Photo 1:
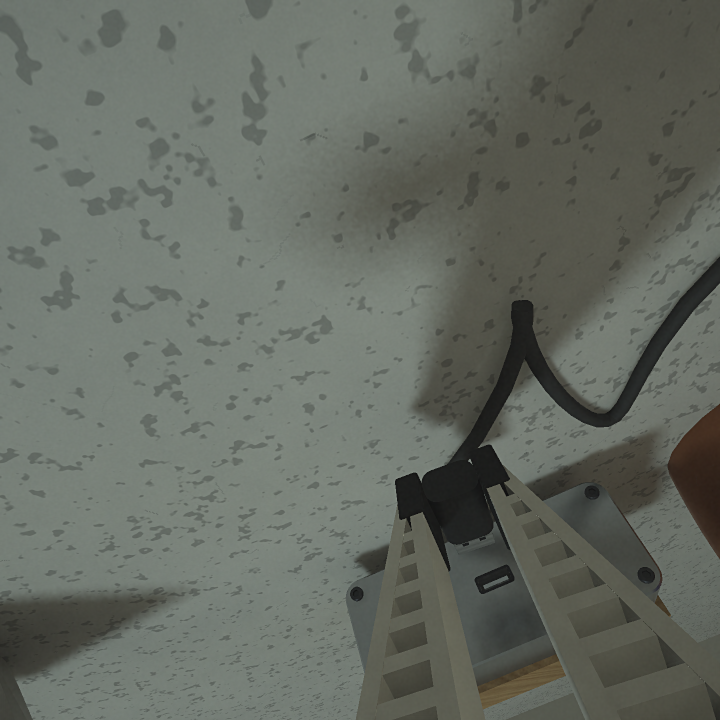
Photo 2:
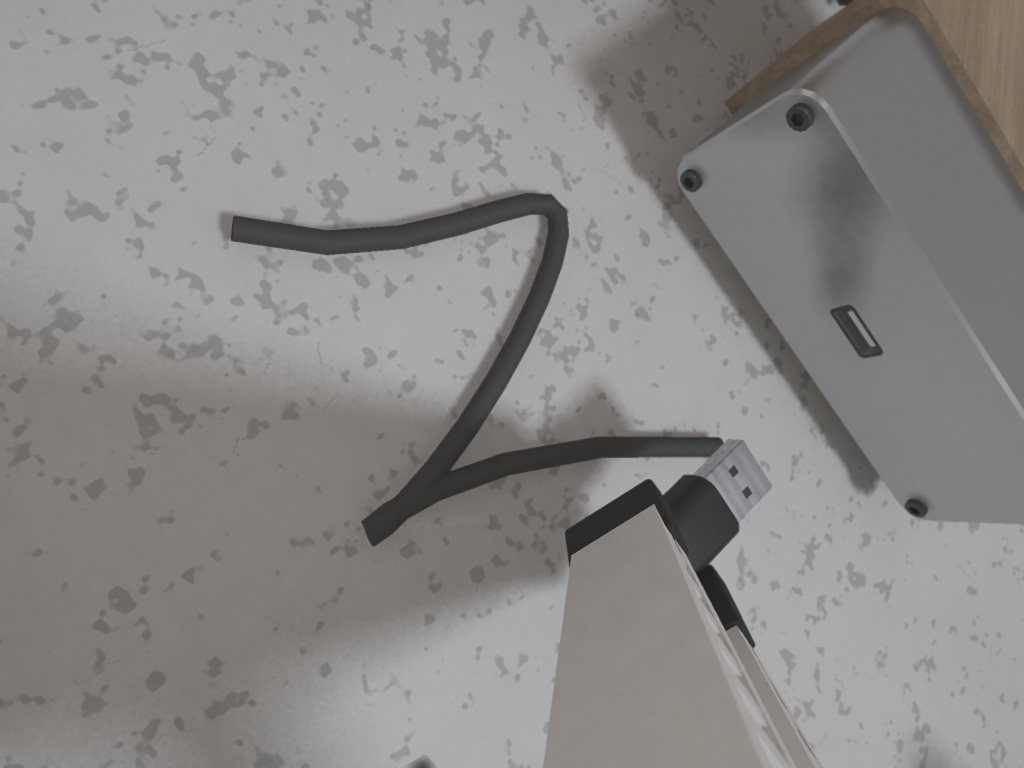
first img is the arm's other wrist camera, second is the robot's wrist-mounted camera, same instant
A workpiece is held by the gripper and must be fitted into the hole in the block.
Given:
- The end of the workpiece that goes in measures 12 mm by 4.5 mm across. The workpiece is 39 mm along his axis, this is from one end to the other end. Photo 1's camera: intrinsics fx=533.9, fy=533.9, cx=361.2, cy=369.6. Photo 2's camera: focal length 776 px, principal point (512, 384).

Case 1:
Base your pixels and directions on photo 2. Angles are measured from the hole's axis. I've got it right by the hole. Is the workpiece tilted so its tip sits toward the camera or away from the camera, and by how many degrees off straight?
Tip toward the camera, 3°
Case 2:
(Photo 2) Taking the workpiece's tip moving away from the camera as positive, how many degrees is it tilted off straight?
-3°
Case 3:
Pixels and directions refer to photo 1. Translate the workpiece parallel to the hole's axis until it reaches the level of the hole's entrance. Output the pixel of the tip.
(493, 581)
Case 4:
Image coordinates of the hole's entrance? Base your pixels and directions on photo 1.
(494, 579)
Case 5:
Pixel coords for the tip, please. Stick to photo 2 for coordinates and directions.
(750, 462)
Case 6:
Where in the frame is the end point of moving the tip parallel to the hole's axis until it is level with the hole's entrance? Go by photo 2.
(860, 333)
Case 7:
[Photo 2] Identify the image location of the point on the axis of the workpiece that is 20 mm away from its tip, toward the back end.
(685, 529)
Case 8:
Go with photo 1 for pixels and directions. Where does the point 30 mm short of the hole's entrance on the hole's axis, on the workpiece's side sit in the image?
(482, 553)
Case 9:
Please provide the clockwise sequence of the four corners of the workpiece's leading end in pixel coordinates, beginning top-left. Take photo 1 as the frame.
(454, 542), (490, 529), (496, 542), (458, 555)
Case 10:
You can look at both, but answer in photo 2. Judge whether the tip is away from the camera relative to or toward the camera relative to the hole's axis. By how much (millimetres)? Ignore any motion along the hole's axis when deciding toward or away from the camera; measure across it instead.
Toward, 0.3 mm
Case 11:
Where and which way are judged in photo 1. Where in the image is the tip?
(474, 542)
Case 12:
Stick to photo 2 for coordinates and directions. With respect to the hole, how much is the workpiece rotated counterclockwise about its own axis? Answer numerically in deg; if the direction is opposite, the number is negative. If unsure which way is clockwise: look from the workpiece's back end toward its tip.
-4
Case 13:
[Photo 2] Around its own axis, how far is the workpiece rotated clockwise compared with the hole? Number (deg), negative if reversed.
4
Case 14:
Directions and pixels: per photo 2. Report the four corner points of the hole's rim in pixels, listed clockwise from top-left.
(833, 312), (850, 307), (879, 351), (862, 355)
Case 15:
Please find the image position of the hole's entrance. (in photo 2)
(856, 331)
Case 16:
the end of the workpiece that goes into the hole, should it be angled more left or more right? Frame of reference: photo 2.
left
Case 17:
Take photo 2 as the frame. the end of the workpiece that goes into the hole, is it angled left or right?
right
